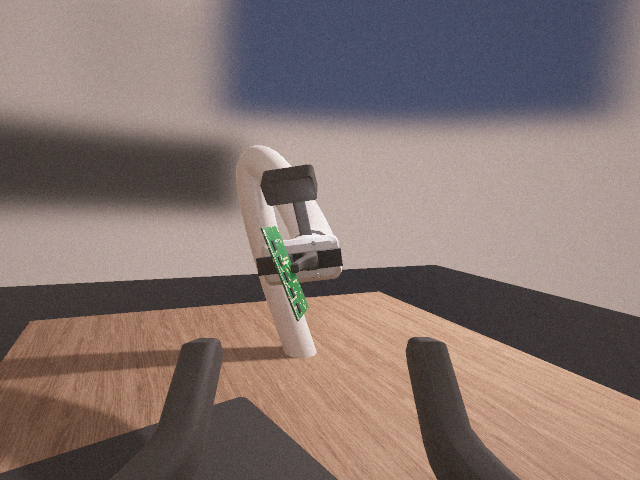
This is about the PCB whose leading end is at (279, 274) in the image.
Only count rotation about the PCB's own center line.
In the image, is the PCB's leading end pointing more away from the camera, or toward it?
Toward
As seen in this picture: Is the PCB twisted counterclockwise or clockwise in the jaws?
Counterclockwise
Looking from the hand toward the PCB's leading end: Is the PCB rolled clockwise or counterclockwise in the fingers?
Clockwise
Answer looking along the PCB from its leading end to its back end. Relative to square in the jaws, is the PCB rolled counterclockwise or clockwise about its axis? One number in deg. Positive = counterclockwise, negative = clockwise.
13.8
